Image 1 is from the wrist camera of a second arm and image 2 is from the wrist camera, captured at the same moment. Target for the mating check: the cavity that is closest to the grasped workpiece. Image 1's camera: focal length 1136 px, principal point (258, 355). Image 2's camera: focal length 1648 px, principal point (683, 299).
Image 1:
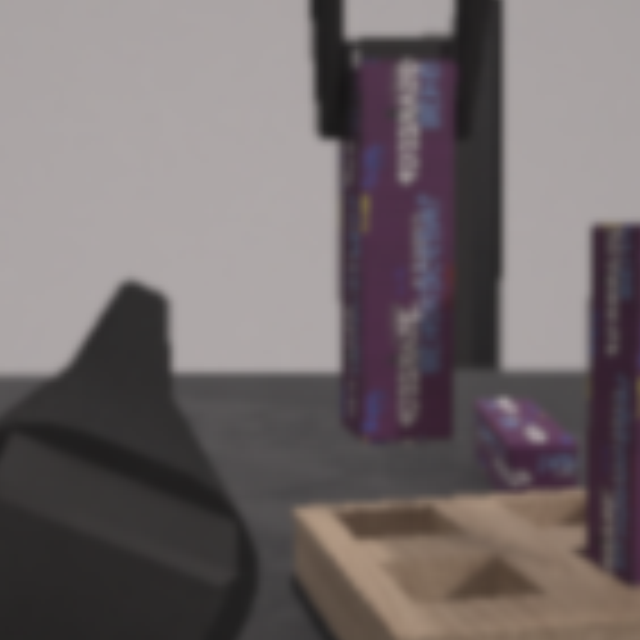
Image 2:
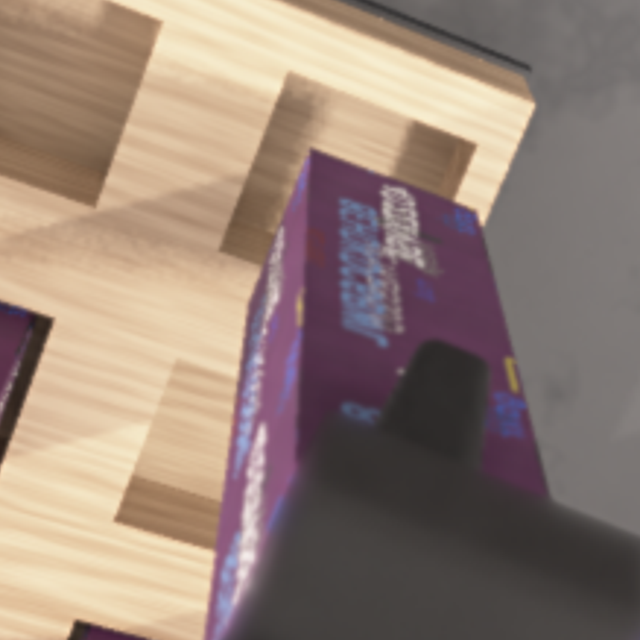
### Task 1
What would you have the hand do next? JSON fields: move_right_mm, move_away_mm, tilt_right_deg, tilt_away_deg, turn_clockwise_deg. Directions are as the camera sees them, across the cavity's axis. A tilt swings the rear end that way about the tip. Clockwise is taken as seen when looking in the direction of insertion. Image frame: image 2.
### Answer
{"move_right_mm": -1.5, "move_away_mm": -0.9, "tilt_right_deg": 0, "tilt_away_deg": 0, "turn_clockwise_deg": 0}

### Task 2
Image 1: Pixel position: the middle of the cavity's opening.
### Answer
(396, 521)

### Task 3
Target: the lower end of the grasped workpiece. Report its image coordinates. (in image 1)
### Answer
(395, 434)

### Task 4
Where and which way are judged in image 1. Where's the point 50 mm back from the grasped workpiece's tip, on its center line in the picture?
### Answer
(394, 228)

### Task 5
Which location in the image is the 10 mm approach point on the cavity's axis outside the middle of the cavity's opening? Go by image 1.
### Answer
(396, 481)

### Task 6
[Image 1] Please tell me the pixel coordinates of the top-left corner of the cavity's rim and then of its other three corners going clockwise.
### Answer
(329, 510), (432, 504), (469, 533), (356, 540)

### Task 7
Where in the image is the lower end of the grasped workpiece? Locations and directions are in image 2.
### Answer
(362, 254)

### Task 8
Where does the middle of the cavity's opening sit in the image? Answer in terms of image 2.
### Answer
(348, 197)

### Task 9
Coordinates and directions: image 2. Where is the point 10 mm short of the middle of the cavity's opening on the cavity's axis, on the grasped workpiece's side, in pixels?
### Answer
(349, 220)

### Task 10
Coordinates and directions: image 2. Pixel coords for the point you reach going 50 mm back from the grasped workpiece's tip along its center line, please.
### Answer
(370, 423)

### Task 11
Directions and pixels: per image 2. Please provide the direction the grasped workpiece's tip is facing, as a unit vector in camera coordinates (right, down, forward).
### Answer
[-0.19, -0.36, 0.91]

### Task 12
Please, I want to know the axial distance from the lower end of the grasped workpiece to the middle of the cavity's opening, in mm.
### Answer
21.3 mm

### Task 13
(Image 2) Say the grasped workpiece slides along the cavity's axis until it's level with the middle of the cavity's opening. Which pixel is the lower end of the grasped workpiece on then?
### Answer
(360, 203)

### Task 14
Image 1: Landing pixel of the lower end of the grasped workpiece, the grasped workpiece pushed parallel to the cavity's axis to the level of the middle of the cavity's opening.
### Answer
(395, 519)
